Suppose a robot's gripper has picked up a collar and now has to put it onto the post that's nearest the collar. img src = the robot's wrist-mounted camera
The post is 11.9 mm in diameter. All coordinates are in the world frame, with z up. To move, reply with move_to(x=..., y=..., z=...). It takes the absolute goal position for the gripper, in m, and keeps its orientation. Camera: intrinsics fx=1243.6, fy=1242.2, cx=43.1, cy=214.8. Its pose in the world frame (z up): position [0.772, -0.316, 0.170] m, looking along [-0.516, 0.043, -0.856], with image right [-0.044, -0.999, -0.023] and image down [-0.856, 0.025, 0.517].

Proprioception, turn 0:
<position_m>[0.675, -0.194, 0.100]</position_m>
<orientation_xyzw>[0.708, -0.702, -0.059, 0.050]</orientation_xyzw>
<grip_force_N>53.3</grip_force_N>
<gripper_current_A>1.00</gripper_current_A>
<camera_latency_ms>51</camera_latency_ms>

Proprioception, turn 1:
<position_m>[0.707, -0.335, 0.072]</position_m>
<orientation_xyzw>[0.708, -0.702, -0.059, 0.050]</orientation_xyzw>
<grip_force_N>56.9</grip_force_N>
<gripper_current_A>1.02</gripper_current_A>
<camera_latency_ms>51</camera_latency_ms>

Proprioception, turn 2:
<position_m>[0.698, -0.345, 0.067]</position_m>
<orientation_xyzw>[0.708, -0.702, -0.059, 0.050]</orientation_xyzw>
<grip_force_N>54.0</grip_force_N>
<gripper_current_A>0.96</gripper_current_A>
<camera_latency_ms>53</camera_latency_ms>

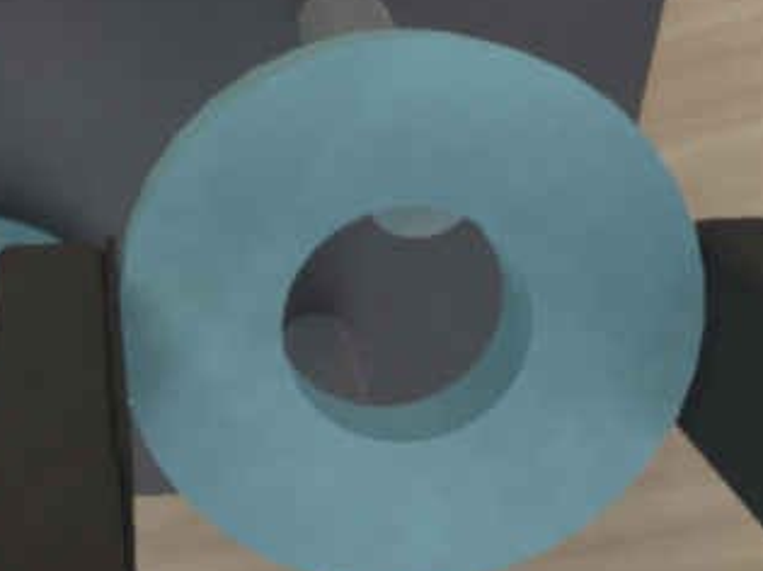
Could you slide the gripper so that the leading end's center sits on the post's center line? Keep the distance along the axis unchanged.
move_to(x=0.702, y=-0.352, z=0.067)
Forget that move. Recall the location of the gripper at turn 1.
[0.707, -0.335, 0.072]
